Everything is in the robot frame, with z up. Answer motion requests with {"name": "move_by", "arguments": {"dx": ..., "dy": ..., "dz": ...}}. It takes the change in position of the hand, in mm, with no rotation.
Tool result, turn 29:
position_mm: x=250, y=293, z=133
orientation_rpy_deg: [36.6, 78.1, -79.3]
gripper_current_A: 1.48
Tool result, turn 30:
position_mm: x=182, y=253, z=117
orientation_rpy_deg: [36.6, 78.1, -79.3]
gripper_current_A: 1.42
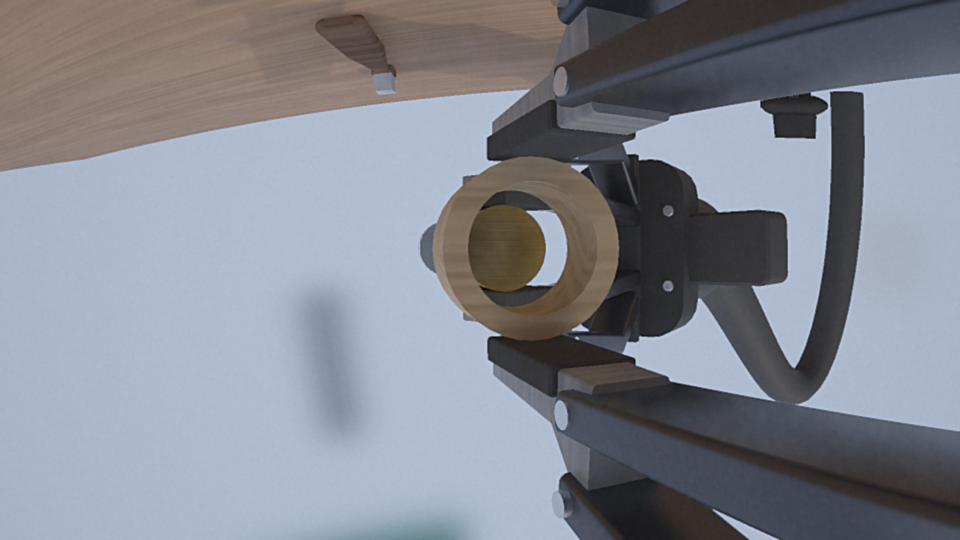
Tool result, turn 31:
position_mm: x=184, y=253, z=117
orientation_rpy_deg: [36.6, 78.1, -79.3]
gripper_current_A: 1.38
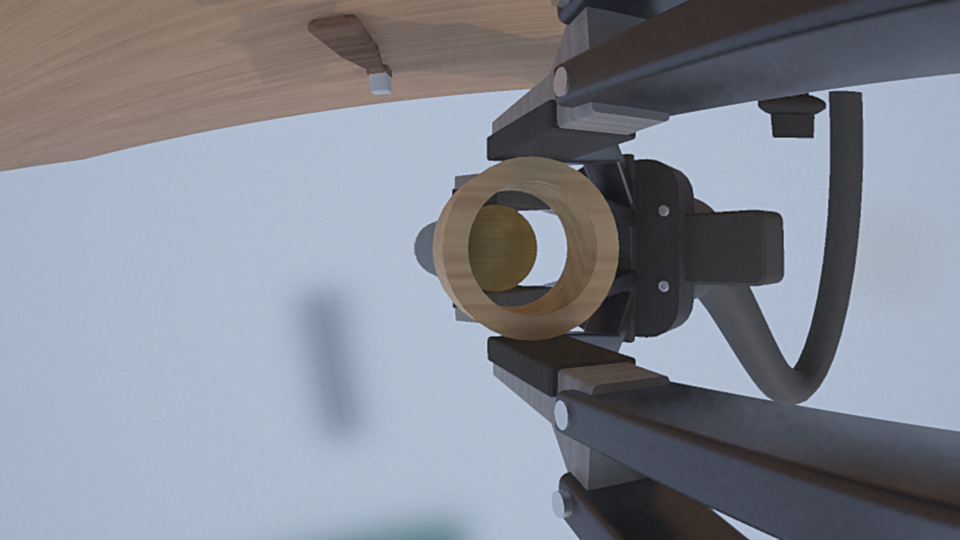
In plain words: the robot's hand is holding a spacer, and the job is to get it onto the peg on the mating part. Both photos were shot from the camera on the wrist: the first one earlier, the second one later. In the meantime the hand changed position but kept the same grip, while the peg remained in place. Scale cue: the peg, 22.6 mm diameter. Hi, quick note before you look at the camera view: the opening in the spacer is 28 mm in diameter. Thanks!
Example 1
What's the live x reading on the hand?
184 mm
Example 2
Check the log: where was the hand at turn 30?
x=182, y=253, z=117
